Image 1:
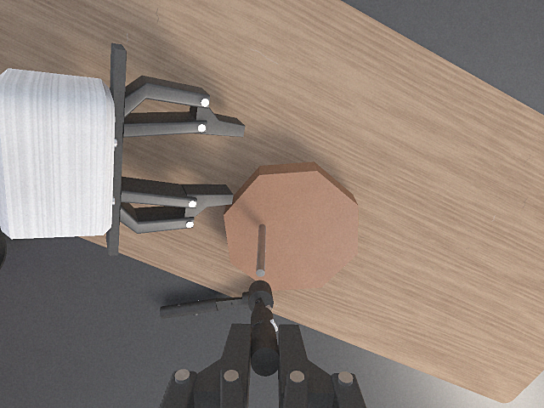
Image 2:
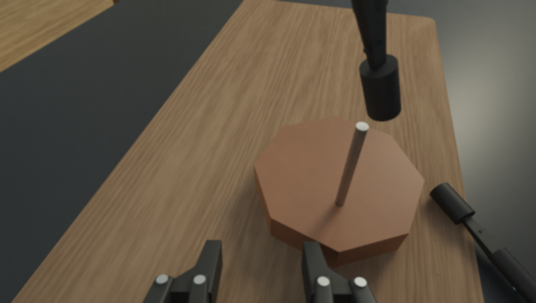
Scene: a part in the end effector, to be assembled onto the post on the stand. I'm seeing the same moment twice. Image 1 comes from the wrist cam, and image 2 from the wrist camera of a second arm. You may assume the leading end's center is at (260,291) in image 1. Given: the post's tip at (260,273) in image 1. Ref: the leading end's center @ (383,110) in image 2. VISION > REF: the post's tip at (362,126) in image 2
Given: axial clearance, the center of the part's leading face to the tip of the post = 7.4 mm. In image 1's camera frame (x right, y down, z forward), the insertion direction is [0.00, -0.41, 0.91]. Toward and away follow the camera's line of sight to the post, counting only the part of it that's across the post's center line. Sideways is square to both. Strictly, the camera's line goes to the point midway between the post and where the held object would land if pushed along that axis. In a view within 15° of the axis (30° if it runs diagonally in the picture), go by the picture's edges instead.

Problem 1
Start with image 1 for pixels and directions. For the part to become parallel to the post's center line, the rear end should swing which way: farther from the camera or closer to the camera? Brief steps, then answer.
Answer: If it were straight, the part would be seen about 36° from end-on
It's seen about 15° from end-on
Its rear end leans 36 - 15 = 21° closer to the camera, so its leading end points farther from the camera
So: farther
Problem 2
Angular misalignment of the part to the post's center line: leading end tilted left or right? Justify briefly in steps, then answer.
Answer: Leading end at (260,291)
50 mm back along its center line: (262,322)
If it were straight, that would be at (257,357)
The difference has a component of 3.6 px right
At about 2.25 px/mm, that's 3.6 / 2.25 = 1.6 mm
Its rear end leans asin(1.6 / 50) = 2° that way, so its leading end points left
So: left
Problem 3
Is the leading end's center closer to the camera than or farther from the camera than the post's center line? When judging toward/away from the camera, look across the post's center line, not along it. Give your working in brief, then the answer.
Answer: Image 1: leading end at (260,291), post at (260,273)
Image 2: leading end at (383,110), post at (362,126)
Let g be the gap along the axis, d the offset away from image 1's camera, and s the offset to the right in image 1
s ≈ 0.2 mm
In image 1 it looks 10.1 mm out along the axis: 0.55 g + 0.84 d = 10.1
In image 2 it looks 6.1 mm across the axis (right is positive): 0.86 d - 0.5 s = 6.1
Solving: g = 7.4 mm, d = 7.2 mm
So: farther
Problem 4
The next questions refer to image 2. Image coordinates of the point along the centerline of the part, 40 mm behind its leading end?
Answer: (371,17)
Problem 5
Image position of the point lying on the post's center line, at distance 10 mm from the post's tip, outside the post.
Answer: (368,107)
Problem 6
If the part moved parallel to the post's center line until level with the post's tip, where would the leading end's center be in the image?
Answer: (379,124)
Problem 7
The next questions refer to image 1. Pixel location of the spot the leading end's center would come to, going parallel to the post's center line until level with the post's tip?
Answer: (260,283)
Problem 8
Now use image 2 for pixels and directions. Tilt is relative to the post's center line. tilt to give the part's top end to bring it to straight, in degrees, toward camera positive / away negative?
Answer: -9°
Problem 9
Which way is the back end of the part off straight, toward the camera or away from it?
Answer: Toward the camera, by 9°.
